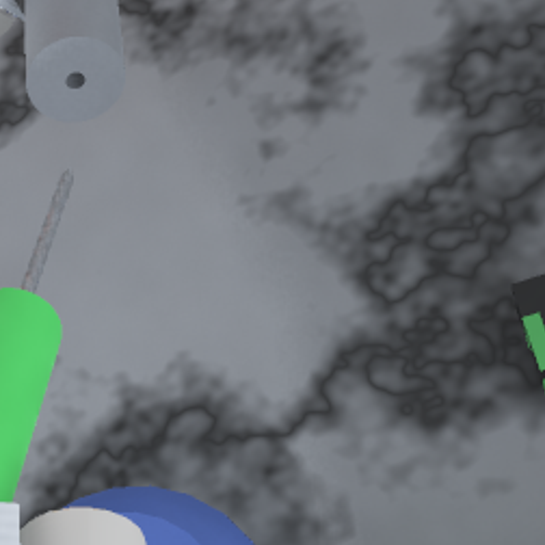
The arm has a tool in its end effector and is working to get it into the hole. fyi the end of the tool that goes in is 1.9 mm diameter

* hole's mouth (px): (75, 80)
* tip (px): (70, 168)
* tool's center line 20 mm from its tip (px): (40, 252)
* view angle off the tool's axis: 31.4°
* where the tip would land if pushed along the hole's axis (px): (66, 102)

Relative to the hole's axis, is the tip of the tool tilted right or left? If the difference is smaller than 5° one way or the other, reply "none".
right

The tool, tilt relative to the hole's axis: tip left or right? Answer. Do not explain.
right

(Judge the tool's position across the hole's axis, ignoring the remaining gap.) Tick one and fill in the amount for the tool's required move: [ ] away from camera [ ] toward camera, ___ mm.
Toward camera, 3.3 mm

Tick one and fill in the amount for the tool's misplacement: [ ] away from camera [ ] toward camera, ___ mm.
Away from camera, 3.3 mm

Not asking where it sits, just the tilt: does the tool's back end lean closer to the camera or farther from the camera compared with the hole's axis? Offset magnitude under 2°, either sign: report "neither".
closer
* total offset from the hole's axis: 3.5 mm
